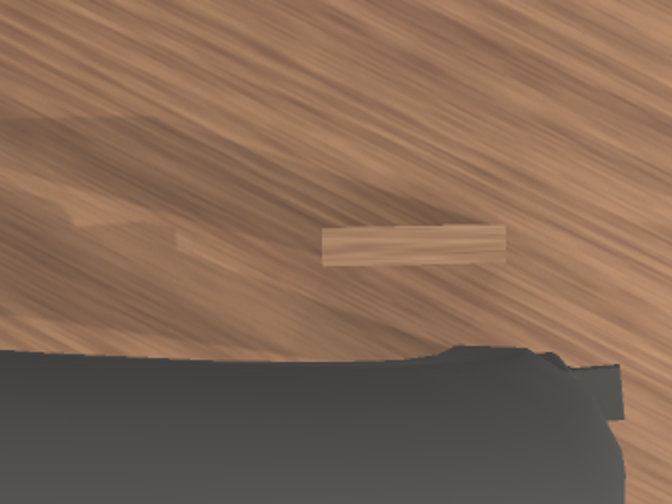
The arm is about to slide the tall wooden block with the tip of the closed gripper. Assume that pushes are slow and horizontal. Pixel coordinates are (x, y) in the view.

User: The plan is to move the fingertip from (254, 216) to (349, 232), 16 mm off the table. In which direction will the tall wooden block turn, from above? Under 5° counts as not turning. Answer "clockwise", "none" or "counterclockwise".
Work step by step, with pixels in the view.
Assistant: In the view, it goes mostly right.
The center of mass is at (418, 245).
The push's line passes through the center of mass.
Pushing right, through the center of mass, slides it with almost no turn.
Answer: none
